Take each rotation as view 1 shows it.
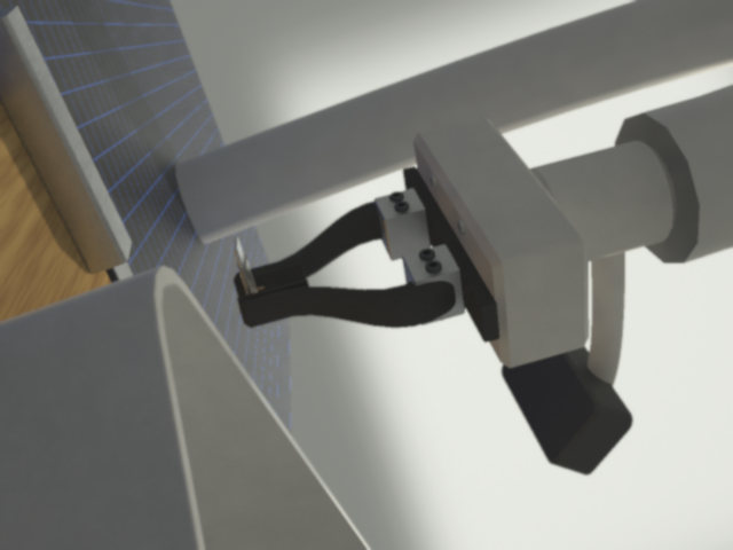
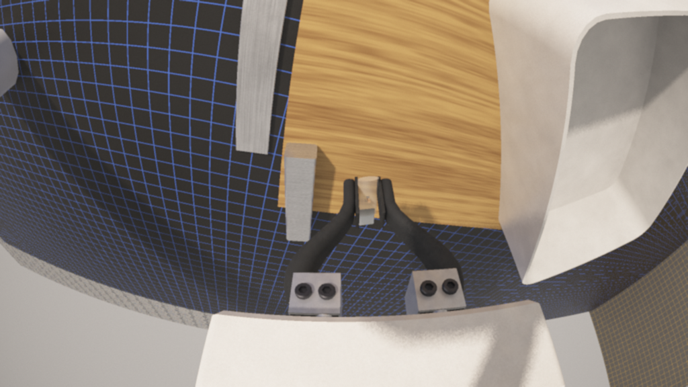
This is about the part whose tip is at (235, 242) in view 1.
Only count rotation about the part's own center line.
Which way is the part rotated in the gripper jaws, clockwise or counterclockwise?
Clockwise
